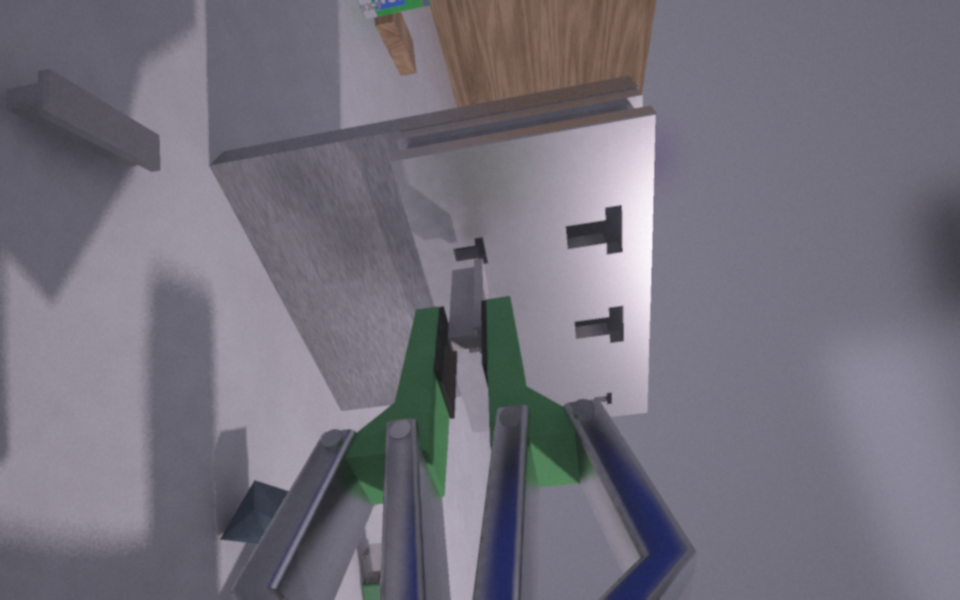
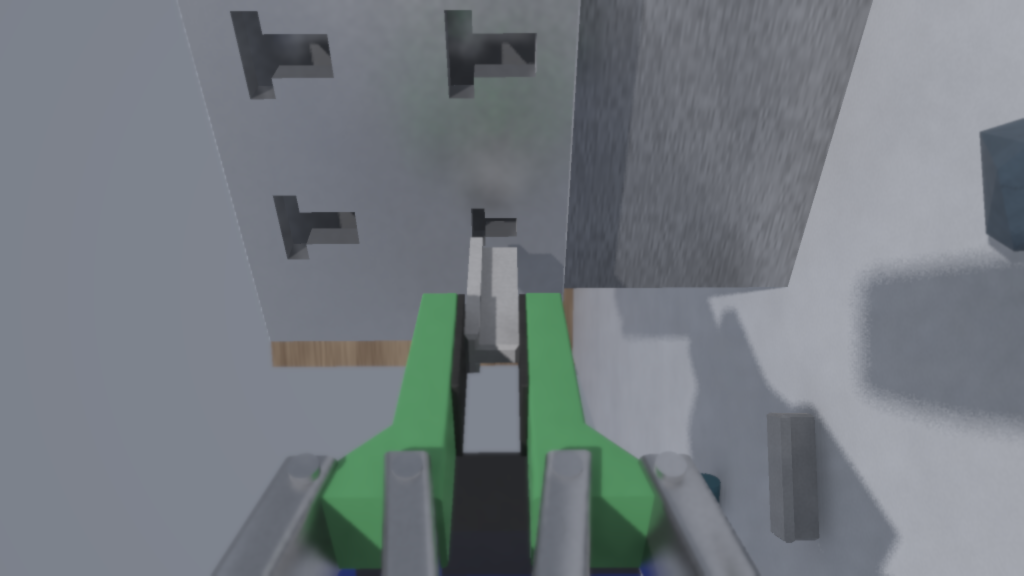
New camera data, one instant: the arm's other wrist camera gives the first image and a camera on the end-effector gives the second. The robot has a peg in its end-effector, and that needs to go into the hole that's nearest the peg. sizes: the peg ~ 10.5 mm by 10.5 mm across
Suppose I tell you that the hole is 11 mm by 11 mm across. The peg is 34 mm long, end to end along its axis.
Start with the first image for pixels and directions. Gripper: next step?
It's lined up and straight, so push it straight in.
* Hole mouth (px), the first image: (469,252)
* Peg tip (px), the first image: (469,272)
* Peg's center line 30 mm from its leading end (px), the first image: (468,334)
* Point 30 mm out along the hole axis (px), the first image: (468,308)
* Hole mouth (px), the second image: (494,227)
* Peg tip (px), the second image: (493,254)
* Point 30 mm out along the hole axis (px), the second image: (493,306)
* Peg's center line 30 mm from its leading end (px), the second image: (492,342)
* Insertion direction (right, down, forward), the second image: [-0.01, -0.62, 0.78]
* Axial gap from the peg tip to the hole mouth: 11.5 mm
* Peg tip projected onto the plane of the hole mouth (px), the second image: (494,226)
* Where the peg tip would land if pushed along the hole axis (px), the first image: (470,253)
